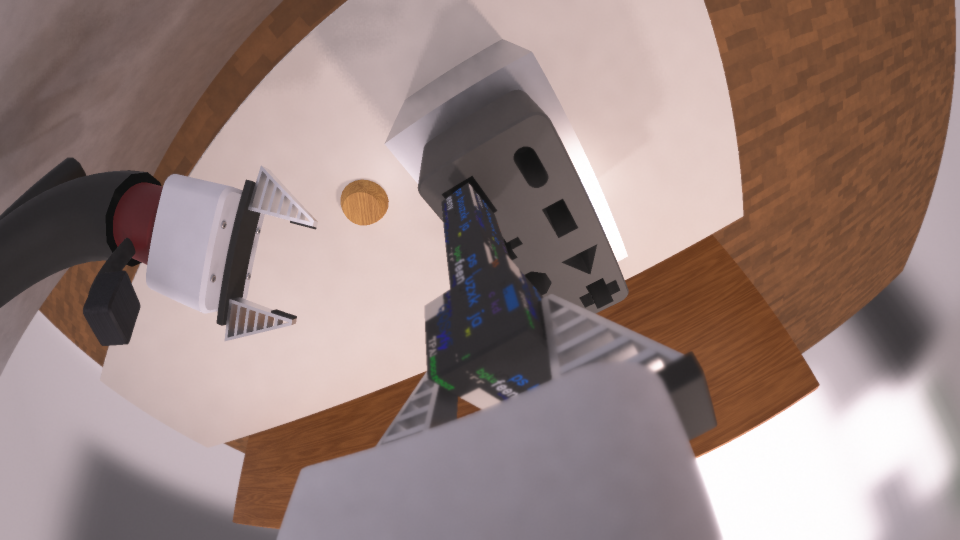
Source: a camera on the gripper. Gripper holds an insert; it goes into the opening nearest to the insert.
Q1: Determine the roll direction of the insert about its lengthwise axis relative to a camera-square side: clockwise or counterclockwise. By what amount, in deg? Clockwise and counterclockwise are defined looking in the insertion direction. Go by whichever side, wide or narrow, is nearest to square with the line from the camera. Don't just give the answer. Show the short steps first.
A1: Across its leading end, its midline runs from (455, 217) to (481, 198)
Square to the camera, that would run from (452, 211) to (484, 204)
So it's rolled about 25° counterclockwise
Answer: Counterclockwise, 25°

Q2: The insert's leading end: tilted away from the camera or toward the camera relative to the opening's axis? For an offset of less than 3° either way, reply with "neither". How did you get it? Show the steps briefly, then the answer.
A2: Leading end at (468, 208)
50 mm back along its center line: (482, 267)
If it were straight, that would be at (475, 271)
The difference has a component of 3.0 px toward the camera
At about 1.84 px/mm, that's 3.0 / 1.84 = 1.6 mm
Its back end leans asin(1.6 / 50) = 2° that way, so its leading end points away from the camera
Answer: neither

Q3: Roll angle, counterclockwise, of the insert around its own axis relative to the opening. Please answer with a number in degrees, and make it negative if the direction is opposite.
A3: +3

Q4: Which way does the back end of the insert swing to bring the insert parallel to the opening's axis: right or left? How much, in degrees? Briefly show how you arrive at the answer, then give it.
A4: Leading end at (468, 208)
50 mm back along its center line: (482, 267)
If it were straight, that would be at (475, 271)
The difference has a component of 6.9 px right
At about 2.45 px/mm, that's 6.9 / 2.45 = 2.8 mm
Its back end leans asin(2.8 / 50) = 3° that way, so its leading end points left
Answer: Left, 3°

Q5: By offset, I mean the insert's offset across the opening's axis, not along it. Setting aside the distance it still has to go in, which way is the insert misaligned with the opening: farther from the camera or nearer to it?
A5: Nearer

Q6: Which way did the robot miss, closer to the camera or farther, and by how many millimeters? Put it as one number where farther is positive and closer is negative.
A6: -2.3 mm

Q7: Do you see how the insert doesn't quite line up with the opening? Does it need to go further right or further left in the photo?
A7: It needs to go further right.

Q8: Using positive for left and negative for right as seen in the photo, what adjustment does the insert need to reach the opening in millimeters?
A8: -1.2 mm

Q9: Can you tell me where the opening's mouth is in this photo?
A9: (470, 202)

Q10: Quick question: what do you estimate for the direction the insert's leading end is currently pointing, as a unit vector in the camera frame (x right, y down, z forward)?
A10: [-0.15, -0.62, 0.77]

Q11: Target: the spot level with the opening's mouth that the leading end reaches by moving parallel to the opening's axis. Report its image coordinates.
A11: (467, 199)
